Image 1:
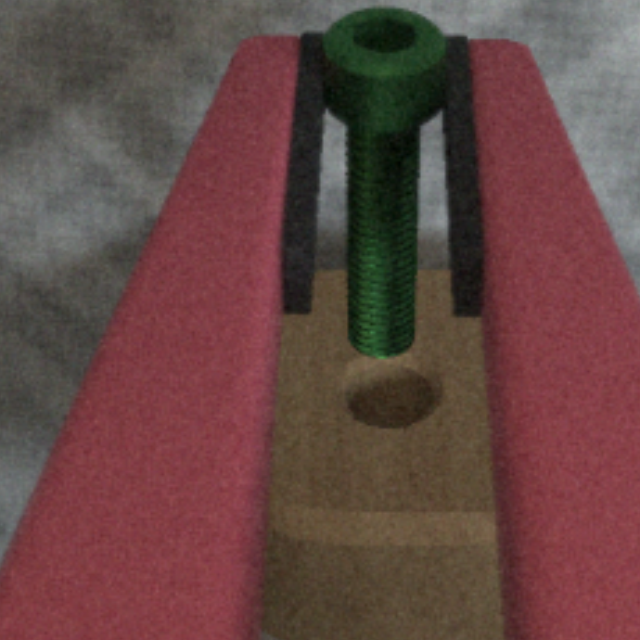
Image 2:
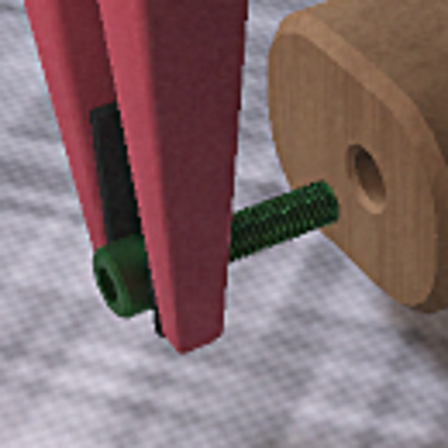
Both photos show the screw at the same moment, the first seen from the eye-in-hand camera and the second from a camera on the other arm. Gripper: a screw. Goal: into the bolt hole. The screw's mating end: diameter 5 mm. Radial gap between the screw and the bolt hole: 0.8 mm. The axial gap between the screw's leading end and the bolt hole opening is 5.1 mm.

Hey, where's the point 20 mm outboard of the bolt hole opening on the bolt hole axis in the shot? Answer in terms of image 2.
(203, 241)
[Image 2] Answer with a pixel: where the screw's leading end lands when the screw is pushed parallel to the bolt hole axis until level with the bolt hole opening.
(368, 185)
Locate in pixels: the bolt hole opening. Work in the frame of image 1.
(389, 388)
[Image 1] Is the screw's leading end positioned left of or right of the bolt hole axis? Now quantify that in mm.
Left, 0.6 mm
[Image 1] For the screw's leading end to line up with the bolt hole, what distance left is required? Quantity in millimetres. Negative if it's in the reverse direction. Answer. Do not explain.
-0.6
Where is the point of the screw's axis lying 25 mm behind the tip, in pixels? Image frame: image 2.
(118, 281)
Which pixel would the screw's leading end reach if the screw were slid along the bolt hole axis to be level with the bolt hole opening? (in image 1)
(381, 384)
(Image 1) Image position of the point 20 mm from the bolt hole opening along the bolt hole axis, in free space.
(390, 183)
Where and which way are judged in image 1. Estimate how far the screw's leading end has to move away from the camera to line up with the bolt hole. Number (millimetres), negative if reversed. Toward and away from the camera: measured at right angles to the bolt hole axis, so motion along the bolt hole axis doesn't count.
-0.5
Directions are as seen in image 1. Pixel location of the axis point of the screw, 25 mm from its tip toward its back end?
(384, 51)
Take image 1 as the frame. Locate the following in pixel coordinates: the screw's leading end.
(381, 336)
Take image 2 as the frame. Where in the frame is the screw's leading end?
(328, 200)
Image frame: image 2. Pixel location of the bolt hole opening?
(365, 179)
